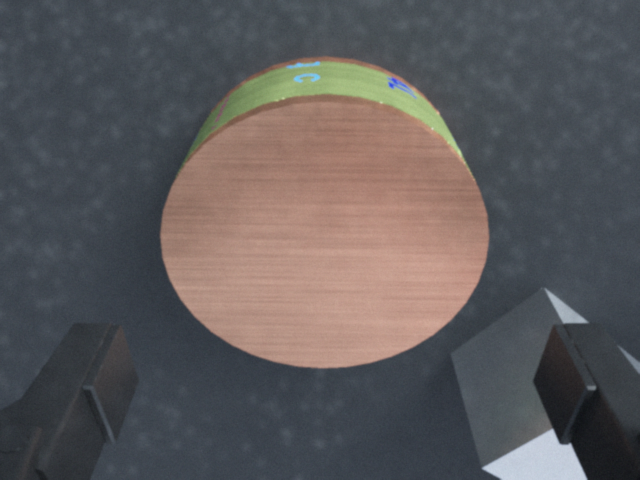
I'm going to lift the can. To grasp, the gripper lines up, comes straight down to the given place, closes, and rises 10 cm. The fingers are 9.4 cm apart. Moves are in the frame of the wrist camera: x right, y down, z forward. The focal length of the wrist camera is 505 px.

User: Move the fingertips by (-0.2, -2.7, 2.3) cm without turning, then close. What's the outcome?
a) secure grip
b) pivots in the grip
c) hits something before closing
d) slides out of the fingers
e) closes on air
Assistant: a
